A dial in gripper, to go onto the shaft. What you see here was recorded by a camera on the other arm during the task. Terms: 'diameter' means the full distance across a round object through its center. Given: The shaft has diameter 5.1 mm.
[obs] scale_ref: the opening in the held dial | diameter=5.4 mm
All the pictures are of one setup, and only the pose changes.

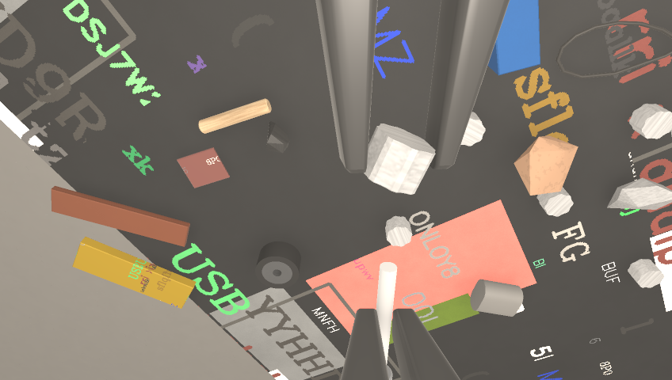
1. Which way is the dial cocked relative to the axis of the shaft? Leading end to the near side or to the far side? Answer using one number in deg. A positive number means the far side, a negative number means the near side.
-4

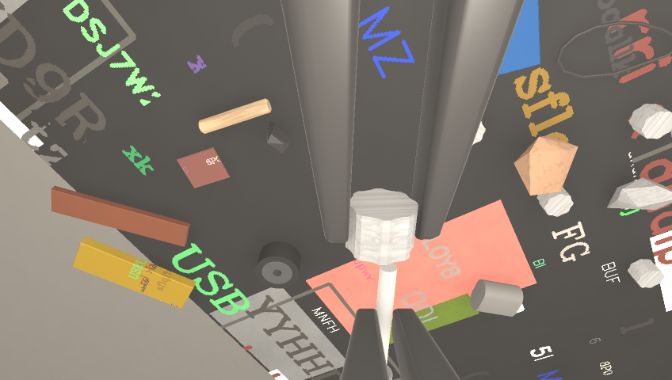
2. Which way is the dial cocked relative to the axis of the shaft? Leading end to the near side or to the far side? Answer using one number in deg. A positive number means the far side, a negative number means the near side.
0

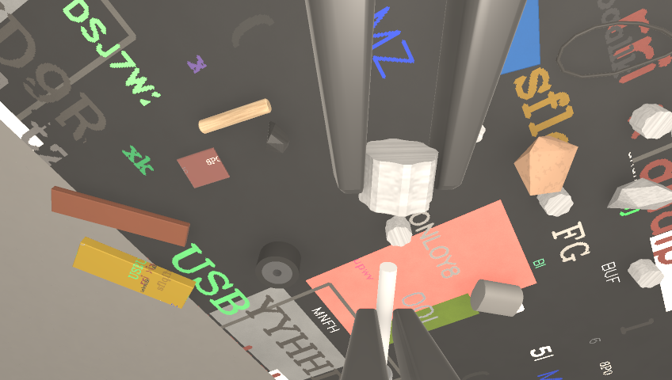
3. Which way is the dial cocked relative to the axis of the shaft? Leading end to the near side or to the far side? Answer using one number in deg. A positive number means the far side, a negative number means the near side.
0

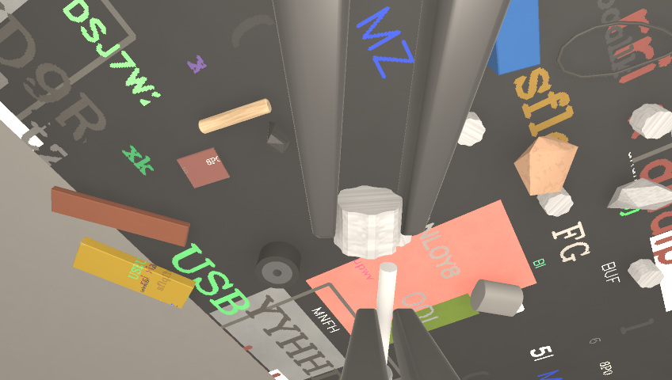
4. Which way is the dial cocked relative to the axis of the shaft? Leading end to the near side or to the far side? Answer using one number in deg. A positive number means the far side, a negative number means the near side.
-1

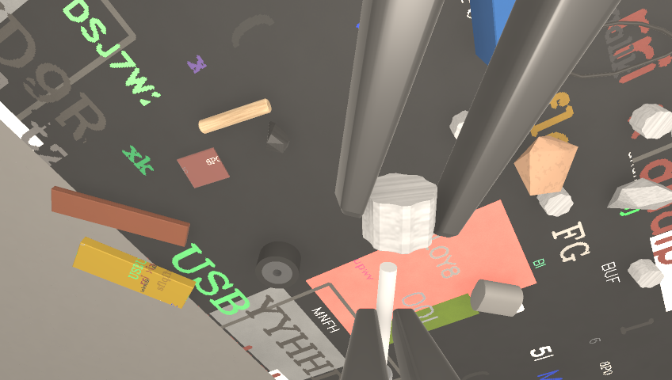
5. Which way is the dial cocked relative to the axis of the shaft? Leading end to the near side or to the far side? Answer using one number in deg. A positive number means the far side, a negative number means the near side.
2

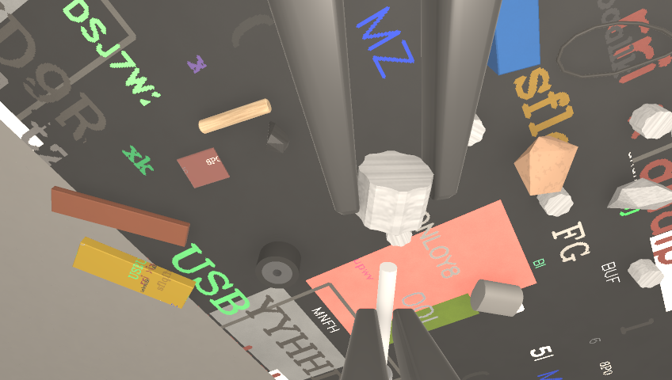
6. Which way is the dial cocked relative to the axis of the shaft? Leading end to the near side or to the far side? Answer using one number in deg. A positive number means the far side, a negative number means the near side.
9
